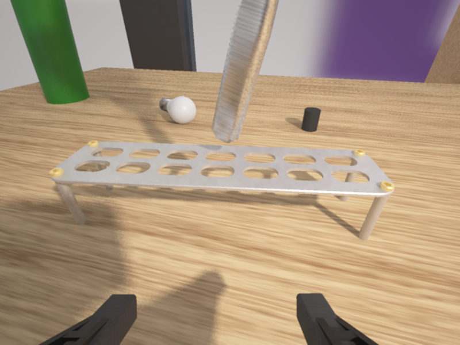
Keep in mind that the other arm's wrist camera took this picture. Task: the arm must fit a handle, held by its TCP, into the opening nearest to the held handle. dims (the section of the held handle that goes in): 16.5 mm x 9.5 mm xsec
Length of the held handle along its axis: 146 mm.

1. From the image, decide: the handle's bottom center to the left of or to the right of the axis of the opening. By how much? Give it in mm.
right, 2.1 mm
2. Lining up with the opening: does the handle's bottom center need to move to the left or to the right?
left
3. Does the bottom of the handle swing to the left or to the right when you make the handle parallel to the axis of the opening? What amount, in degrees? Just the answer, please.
right, 13°
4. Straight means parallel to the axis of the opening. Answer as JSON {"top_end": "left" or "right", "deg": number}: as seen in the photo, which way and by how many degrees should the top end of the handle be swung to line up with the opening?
{"top_end": "left", "deg": 13}
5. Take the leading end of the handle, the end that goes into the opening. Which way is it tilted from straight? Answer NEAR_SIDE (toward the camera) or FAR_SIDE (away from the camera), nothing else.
FAR_SIDE
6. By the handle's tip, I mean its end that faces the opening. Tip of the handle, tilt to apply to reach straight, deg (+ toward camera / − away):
7°
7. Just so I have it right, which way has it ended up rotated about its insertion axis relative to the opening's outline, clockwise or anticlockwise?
Clockwise
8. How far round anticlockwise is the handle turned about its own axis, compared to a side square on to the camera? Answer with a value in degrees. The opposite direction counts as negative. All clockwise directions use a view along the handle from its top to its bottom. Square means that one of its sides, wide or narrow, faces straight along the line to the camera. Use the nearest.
-22
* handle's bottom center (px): (223, 138)
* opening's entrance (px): (220, 156)
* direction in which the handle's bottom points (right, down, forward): [-0.24, 0.74, 0.62]
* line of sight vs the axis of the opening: 60°
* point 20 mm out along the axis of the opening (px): (219, 123)
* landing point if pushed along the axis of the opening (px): (224, 155)
